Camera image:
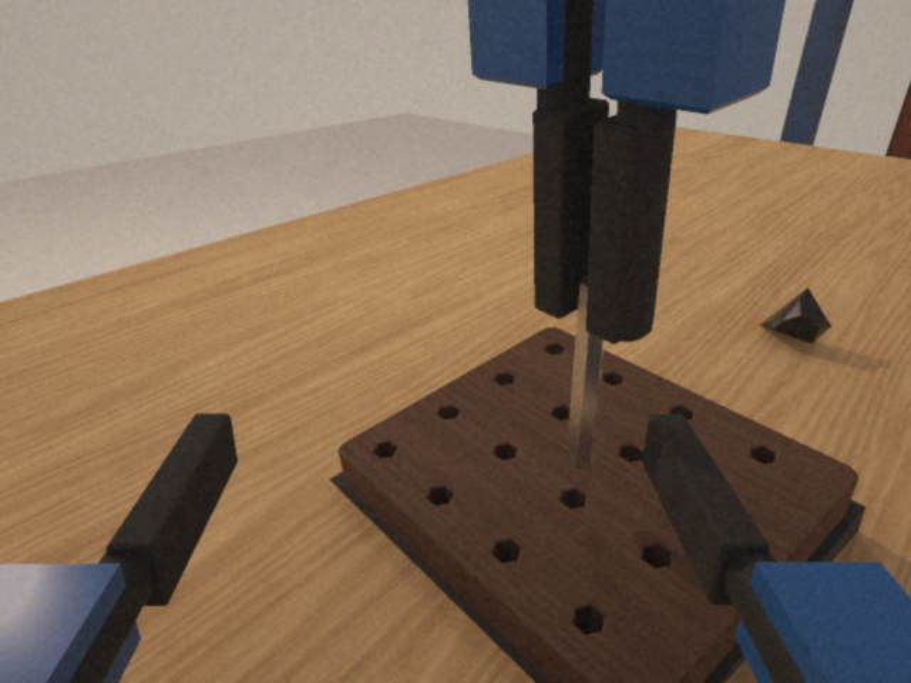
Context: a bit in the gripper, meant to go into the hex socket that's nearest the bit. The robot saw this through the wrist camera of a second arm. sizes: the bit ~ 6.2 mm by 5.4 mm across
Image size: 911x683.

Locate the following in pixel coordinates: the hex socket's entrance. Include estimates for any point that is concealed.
(573, 498)
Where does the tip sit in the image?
(578, 462)
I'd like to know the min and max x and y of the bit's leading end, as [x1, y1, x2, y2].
[565, 454, 591, 471]
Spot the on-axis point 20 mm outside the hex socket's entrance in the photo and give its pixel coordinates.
(575, 434)
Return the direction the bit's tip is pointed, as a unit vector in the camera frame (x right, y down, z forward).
[0.03, 0.86, 0.51]
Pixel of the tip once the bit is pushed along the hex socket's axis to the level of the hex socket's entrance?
(577, 496)
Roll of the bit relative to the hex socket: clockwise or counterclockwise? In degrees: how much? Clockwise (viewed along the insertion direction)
0 degrees
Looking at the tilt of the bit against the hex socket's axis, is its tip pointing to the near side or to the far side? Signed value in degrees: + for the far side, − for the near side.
-4
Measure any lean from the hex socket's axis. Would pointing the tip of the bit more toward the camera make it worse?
Yes
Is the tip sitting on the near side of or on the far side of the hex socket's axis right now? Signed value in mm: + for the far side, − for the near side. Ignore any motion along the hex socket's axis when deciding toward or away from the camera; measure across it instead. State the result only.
1
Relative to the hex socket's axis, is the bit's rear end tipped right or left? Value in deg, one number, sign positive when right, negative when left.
2
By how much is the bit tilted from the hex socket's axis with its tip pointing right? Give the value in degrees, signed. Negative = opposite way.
-2
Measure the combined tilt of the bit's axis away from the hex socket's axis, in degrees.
5
